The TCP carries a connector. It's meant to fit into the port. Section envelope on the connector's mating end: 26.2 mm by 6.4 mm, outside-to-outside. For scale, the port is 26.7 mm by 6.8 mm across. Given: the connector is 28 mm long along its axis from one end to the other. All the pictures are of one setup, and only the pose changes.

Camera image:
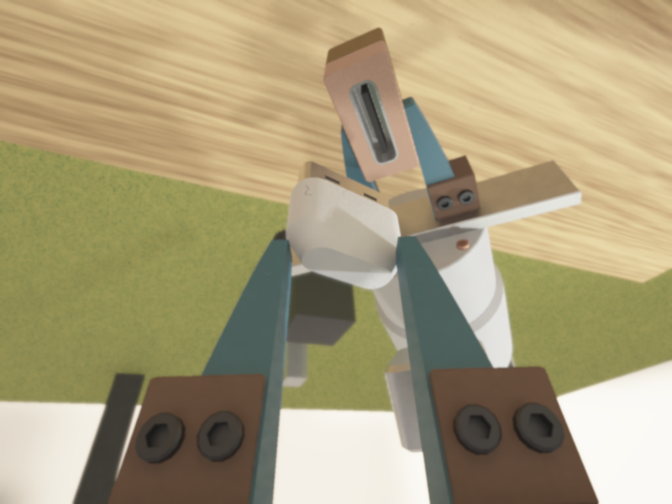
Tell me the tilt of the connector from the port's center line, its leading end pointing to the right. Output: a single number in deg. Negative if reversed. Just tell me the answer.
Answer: -2
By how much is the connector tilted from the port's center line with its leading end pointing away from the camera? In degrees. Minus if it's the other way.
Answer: -4
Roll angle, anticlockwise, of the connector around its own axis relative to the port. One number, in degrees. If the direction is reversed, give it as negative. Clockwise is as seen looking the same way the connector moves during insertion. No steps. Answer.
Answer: 37
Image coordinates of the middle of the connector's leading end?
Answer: [345, 186]
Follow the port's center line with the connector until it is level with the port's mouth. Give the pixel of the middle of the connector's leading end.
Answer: [346, 141]

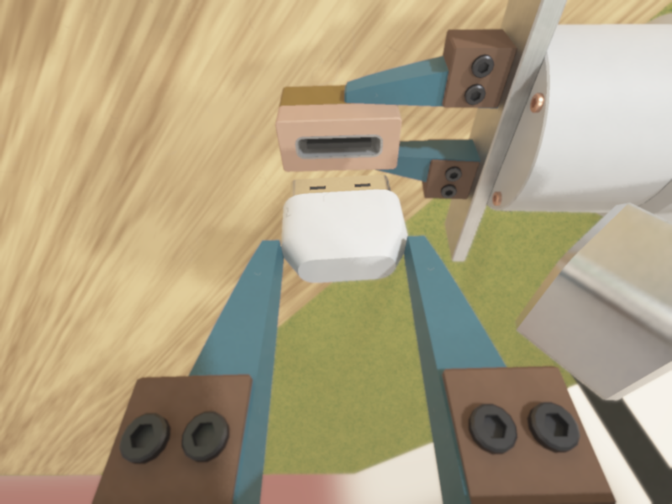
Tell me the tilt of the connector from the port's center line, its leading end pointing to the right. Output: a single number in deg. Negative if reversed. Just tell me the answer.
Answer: -3
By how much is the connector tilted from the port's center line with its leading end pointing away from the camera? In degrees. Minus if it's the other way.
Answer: -2
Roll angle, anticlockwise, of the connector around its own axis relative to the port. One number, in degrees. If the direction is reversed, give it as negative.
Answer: 0
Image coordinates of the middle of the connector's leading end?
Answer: [339, 185]
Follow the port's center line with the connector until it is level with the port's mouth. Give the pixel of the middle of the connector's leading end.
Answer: [338, 138]

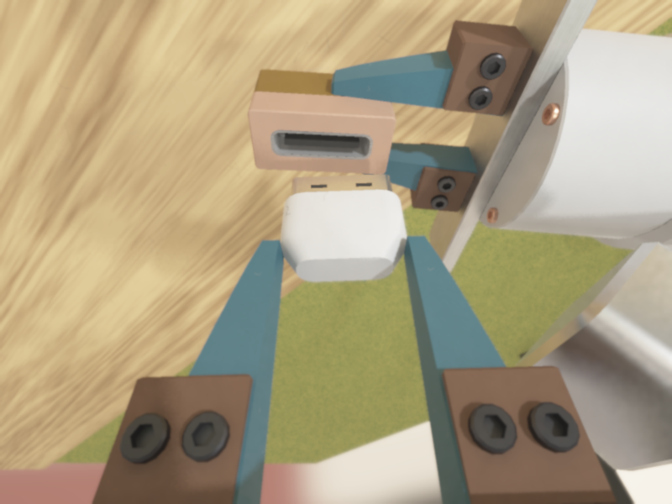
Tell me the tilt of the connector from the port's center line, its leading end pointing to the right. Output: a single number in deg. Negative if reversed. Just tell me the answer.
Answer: 0
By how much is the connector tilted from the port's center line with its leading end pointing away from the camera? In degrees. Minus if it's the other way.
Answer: -1
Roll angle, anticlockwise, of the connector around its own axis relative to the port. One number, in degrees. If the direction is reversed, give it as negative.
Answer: 5
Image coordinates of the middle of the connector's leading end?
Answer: [341, 184]
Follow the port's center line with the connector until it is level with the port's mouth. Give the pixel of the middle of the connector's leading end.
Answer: [340, 160]

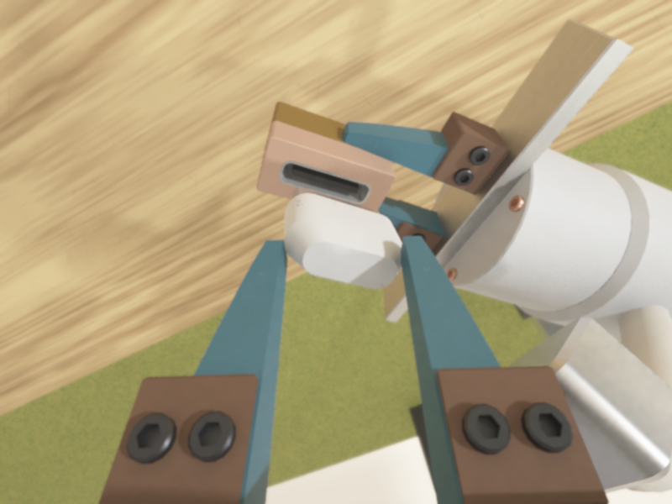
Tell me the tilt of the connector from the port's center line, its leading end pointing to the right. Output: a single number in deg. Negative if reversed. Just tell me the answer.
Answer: -5
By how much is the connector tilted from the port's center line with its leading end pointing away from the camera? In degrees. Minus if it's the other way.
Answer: 12
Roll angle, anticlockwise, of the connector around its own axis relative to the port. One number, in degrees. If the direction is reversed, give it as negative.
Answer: -2
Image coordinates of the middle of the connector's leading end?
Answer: [336, 208]
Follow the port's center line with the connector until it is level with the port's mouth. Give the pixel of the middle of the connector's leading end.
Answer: [335, 187]

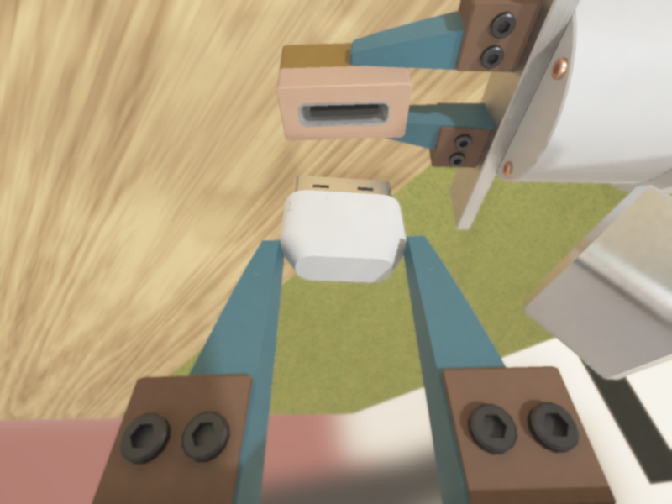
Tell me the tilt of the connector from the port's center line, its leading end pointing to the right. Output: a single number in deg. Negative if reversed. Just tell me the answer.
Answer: 0
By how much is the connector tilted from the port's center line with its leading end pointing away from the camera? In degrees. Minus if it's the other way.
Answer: 7
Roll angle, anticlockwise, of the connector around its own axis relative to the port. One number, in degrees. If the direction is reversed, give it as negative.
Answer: -7
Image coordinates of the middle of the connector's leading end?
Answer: [341, 187]
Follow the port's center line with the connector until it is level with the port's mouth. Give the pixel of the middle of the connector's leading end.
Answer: [339, 126]

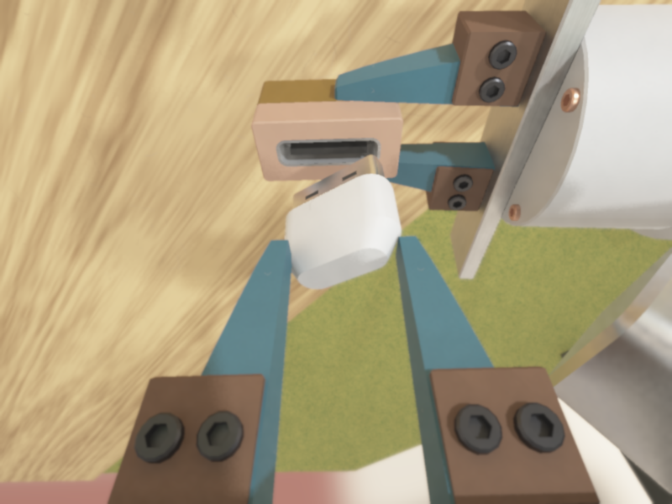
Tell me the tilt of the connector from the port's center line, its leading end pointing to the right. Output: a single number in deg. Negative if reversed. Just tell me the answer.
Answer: -2
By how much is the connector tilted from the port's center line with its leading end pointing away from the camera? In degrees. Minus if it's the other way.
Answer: -4
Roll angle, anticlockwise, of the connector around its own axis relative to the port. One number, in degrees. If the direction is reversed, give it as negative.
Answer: 31
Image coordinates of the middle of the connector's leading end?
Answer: [336, 182]
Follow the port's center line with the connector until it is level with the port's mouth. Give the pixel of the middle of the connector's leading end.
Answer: [335, 166]
